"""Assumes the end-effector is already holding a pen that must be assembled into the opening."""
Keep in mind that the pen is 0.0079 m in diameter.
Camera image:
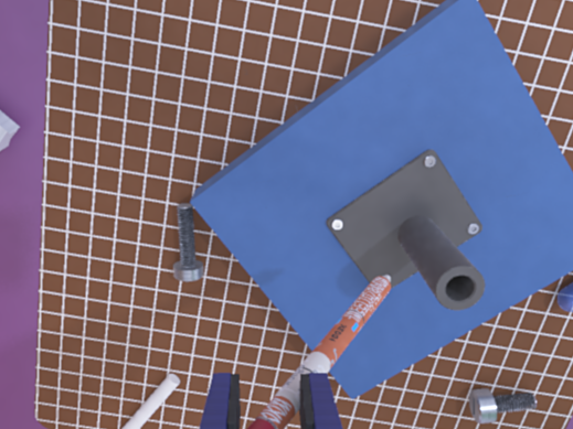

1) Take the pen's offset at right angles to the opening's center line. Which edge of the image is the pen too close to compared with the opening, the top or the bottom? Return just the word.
top

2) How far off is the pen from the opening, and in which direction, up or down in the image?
11 mm up

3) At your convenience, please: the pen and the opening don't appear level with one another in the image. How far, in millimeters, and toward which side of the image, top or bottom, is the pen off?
Toward the top, 11 mm

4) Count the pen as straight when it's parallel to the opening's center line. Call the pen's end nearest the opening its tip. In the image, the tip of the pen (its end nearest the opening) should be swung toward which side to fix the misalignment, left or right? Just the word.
left

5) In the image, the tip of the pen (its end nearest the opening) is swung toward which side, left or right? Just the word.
right

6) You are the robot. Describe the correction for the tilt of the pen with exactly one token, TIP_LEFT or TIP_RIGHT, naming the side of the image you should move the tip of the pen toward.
TIP_LEFT

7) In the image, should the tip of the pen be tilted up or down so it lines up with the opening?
down

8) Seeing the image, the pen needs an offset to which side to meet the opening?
The right
